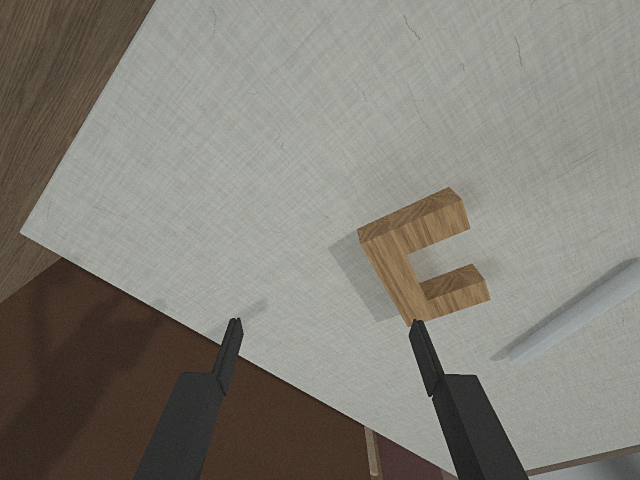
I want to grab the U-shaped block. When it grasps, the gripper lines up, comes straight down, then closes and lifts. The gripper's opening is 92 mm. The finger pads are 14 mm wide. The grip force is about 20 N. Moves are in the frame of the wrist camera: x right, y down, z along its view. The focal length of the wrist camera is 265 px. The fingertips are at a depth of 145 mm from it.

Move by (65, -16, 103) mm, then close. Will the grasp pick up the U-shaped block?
No.
